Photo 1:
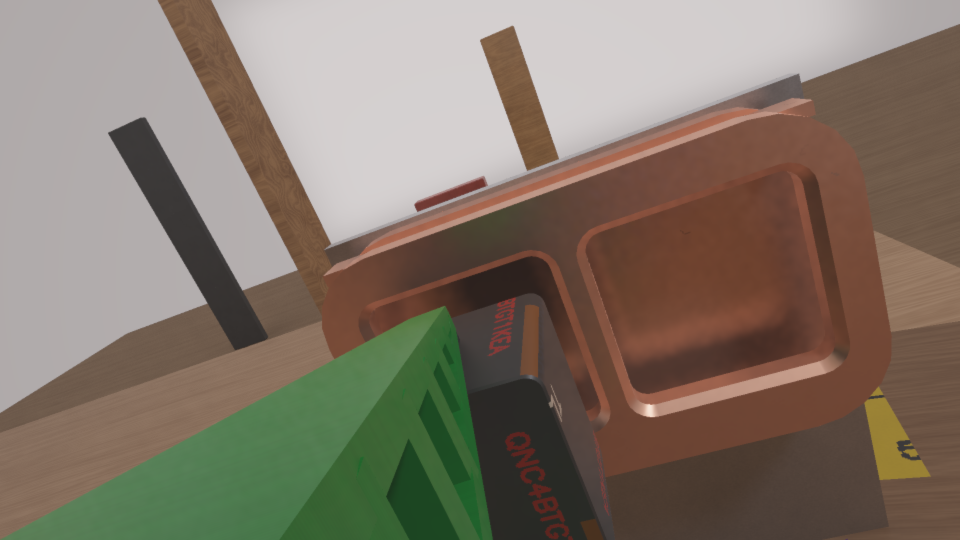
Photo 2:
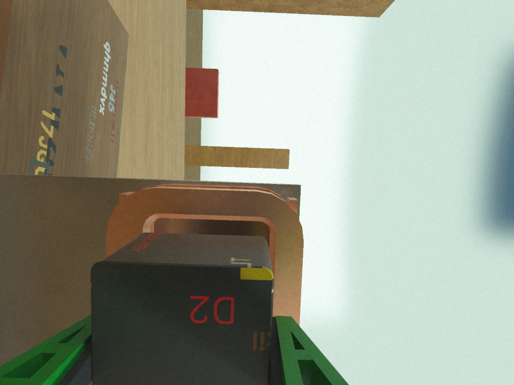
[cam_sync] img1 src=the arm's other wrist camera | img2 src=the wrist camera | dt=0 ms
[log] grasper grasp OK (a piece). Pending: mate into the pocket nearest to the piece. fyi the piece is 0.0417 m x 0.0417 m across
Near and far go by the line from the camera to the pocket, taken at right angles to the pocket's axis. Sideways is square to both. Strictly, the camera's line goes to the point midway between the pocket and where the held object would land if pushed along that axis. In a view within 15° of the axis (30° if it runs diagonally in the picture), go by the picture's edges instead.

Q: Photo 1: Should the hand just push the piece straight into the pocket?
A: Yes. It's lined up and straight, so push it straight in.
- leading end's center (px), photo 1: (478, 406)
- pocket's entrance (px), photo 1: (485, 369)
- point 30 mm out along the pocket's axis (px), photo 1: (469, 452)
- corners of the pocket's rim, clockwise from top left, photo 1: (360, 315), (544, 253), (606, 422), (435, 467)
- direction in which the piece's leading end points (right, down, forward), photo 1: [0.10, -0.34, 0.93]
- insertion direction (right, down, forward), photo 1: [0.10, -0.34, 0.93]
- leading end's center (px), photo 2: (201, 296)
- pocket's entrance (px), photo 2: (208, 280)
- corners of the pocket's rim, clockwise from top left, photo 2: (148, 218), (271, 222), (266, 339), (147, 335)
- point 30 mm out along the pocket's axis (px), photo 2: (194, 318)
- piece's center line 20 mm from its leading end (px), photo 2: (190, 327)
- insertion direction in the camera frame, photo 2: [-0.01, -0.09, 1.00]
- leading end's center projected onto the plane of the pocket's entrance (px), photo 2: (208, 280)
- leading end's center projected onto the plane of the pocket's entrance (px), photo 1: (485, 370)
